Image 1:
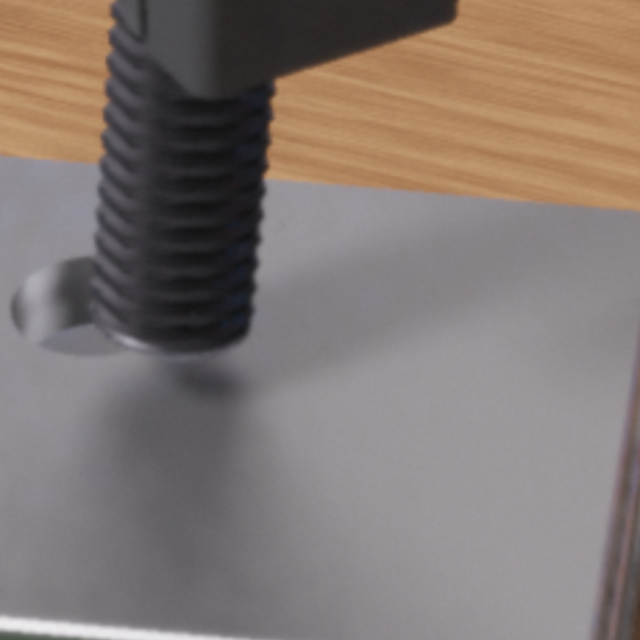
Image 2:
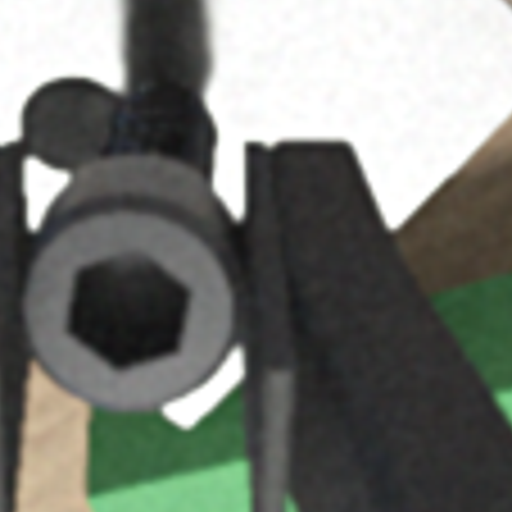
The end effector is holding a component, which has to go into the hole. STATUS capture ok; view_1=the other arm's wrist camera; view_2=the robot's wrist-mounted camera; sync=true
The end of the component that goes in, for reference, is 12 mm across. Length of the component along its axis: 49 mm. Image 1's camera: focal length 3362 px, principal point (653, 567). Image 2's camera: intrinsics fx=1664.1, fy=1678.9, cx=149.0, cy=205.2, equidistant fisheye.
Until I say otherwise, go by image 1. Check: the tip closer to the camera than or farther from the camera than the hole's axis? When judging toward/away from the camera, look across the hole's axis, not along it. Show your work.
Image 1: tip at (170, 323), hole at (96, 305)
Image 2: tip at (165, 133), hole at (74, 125)
Let g be the gap along the axis, d the offset away from image 1's camera, and s the offset to the right in image 1
s ≈ 5.3 mm
In image 1 it looks -1.7 mm out along the axis: 0.81 g + 0.59 d - 0.01 s = -1.7
In image 2 it looks 9.8 mm across the axis (right is positive): -0.94 d + 0.33 s = 9.8
Solving: g = 4.2 mm, d = -8.6 mm
=> closer
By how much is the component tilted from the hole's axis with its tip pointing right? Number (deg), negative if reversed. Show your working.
Tip at (170, 323)
10 mm back along its center line: (181, 197)
If it were straight, that would be at (163, 207)
The difference has a component of 19.2 px right
At about 14.34 px/mm, that's 19.2 / 14.34 = 1.3 mm
Its back end leans asin(1.3 / 10) = 7° that way, so its tip points left
=> -7
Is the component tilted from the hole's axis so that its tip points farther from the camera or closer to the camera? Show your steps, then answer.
If it were straight, the component would be seen about 54° from end-on
It's seen about 62° from end-on
Its back end leans 62 - 54 = 8° farther from the camera, so its tip points closer to the camera
=> closer
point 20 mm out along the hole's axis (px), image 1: (77, 74)
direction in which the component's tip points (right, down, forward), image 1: [-0.15, 0.85, 0.51]
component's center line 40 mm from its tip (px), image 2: (136, 270)
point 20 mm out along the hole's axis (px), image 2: (65, 217)
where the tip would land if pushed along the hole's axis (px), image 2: (165, 116)
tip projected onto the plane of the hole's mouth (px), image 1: (174, 369)
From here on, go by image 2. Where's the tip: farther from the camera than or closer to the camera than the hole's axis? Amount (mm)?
closer, 1.5 mm
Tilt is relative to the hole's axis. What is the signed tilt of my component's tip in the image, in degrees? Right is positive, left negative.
4°
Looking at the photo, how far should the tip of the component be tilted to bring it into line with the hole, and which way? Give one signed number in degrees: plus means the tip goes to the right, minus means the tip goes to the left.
-4°
